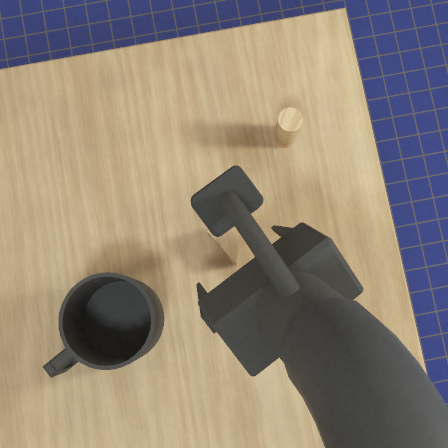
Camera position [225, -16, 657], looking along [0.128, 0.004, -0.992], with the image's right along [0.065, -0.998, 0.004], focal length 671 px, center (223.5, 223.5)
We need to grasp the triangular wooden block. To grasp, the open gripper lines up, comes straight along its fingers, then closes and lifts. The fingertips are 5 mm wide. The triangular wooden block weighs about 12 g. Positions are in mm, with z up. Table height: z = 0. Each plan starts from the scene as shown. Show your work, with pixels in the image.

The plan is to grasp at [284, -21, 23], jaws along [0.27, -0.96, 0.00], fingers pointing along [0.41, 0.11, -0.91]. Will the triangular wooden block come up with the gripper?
Open fingertips: [189, 257] and [272, 239]
Their height above the table: 23 mm
Way in: clear.
The fingers overlap it by 9 mm from their tips.
Width at the pads: 16 mm
Once gripped, the pads press on it about 25° from head-on.
Weight: about 12 g
Center of mass: [228, 240]
The pads can hold that.
Answer: Yes

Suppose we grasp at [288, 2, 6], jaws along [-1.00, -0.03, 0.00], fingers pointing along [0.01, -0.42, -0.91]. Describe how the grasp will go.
Open fingertips: [205, 285] and [208, 203]
Their height above the table: 6 mm
Way in: a finger hits the mug at [146, 293].
Answer: A finger hits the mug on the way in.
